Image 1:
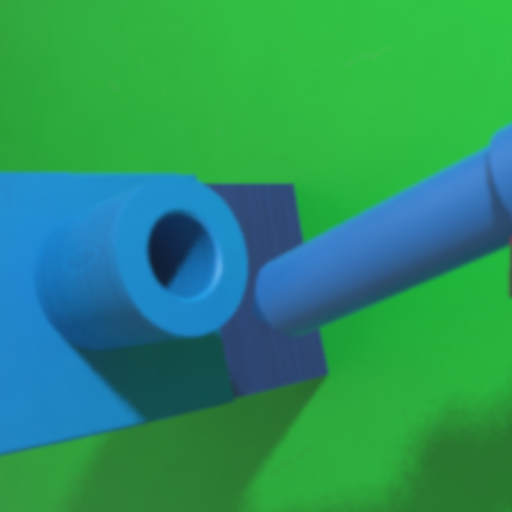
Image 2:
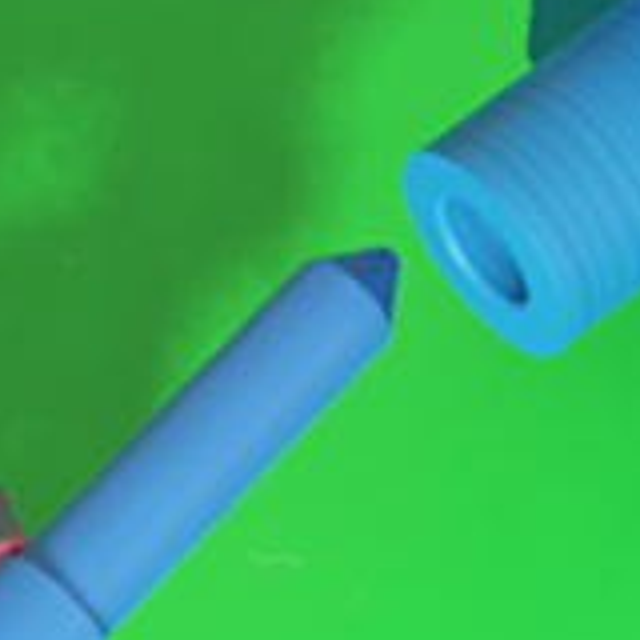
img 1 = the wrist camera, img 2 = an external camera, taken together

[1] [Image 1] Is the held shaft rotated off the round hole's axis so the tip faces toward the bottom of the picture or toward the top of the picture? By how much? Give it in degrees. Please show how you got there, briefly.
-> Tip at (260, 311)
50 mm back along its center line: (452, 218)
If it were straight, that would be at (466, 271)
The difference has a component of 53.7 px toward the top of the picture
At about 6.5 px/mm, that's 53.7 / 6.5 = 8.3 mm
Its back end leans asin(8.3 / 50) = 10° that way, so its tip points toward the bottom of the picture
Answer: 10° down
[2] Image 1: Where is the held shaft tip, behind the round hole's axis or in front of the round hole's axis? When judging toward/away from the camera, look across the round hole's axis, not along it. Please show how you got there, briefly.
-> Image 1: tip at (260, 311), round hole at (185, 255)
Image 2: tip at (390, 255), round hole at (482, 254)
Let g be the gap along the axis, d the offset away from image 1's camera, and s the offset downward in image 1
s ≈ 13.4 mm
In image 1 it looks 10.8 mm out along the axis: 0.58 g + 0.81 d - 0.06 s = 10.8
In image 2 it looks 9.5 mm out along the axis: 0.93 g + 0.32 d + 0.16 s = 9.5
Solving: g = 4.0 mm, d = 11.5 mm
Answer: Behind
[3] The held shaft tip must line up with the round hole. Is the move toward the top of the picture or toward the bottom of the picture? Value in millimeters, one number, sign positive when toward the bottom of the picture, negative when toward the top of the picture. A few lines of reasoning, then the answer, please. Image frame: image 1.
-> Tip at (260, 311), round hole at (185, 255)
Gap along the axis ≈ 3.9 mm
Pushed straight in, it lands at (247, 313)
Its miss has a component of 70.7 px toward the bottom of the picture
Scale that way ≈ 5.28 px/mm
Offset = 70.7 / 5.28 = 13.4 mm
Answer: -13.4
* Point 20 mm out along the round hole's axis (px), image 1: (249, 236)
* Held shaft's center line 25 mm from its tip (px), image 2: (262, 388)
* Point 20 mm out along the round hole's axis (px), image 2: (359, 345)
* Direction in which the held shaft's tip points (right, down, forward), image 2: [0.65, -0.66, 0.38]
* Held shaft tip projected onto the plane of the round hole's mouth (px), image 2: (413, 238)
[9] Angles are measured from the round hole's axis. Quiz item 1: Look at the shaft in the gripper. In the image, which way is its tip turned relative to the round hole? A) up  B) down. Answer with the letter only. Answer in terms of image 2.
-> A
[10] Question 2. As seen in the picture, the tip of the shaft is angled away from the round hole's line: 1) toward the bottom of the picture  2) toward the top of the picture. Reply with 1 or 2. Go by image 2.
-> 2
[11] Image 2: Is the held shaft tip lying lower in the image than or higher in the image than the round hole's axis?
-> Higher
